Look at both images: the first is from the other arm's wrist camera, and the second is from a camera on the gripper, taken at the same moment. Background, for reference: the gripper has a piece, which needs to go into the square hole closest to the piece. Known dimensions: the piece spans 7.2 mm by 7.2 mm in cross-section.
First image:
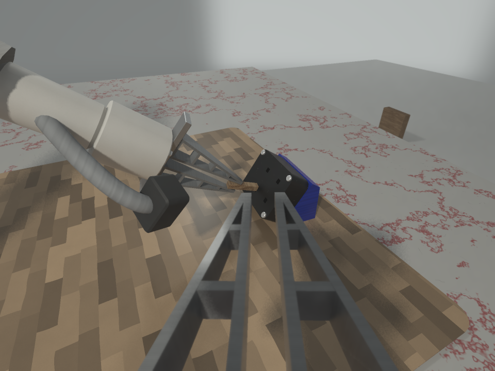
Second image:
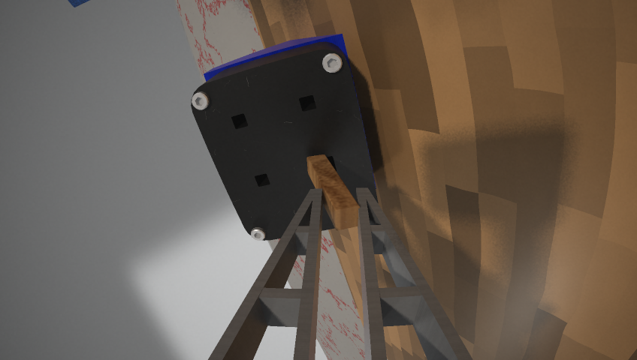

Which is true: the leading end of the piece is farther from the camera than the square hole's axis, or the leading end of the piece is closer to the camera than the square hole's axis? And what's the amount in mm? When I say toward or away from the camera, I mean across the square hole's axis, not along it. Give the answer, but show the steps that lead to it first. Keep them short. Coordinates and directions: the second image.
The second image: tip at (316, 164), square hole at (325, 166)
The first image: tip at (256, 187), square hole at (256, 188)
Let g be the gap along the axis, d the offset away from the second image's camera, and s the offset to the right in the second image
s ≈ -3.5 mm
In the second image it looks -0.9 mm out along the axis: 0.47 g + 0.88 d + 0.03 s = -0.9
In the first image it looks -0.1 mm out along the axis: 0.81 g + 0.48 d + 0.34 s = -0.1
Solving: g = 2.8 mm, d = -2.4 mm
=> 2.4 mm closer
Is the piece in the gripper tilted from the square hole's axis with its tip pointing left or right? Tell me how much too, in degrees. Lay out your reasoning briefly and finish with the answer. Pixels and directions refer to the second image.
Tip at (316, 164)
30 mm back along its center line: (340, 205)
If it were straight, that would be at (314, 210)
The difference has a component of 25.1 px right
At about 3.31 px/mm, that's 25.1 / 3.31 = 7.6 mm
Its tail end leans asin(7.6 / 30) = 15° that way, so its tip points left
=> 15° left
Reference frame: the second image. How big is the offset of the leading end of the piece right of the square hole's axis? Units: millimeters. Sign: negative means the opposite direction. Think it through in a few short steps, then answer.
Tip at (316, 164), square hole at (325, 166)
Gap along the axis ≈ 2.8 mm
Pushed straight in, it lands at (316, 160)
Its miss has a component of 8.9 px left
Scale that way ≈ 2.56 px/mm
Offset = 8.9 / 2.56 = 3.5 mm
=> -3.5
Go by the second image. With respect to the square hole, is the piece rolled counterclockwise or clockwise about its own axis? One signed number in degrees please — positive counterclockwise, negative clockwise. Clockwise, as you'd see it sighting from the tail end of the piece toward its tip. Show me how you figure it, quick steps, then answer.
Across its tip, its midline runs from (307, 165) to (325, 162)
Matched to the square hole, that would run from (307, 167) to (325, 160)
So it's rolled about 12° clockwise
=> -12
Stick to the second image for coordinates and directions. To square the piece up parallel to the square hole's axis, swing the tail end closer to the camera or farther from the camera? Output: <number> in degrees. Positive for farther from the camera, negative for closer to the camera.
+3
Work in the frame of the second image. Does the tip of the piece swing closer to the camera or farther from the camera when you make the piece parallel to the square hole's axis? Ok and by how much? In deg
3° closer
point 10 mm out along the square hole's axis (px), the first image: (249, 185)
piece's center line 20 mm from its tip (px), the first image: (241, 185)
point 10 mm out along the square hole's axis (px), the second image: (325, 179)
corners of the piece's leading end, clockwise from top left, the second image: (306, 156), (325, 154), (326, 170), (307, 173)
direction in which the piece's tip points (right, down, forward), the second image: [-0.24, -0.46, 0.86]
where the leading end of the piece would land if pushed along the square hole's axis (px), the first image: (258, 187)
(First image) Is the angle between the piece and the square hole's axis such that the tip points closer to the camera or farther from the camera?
closer
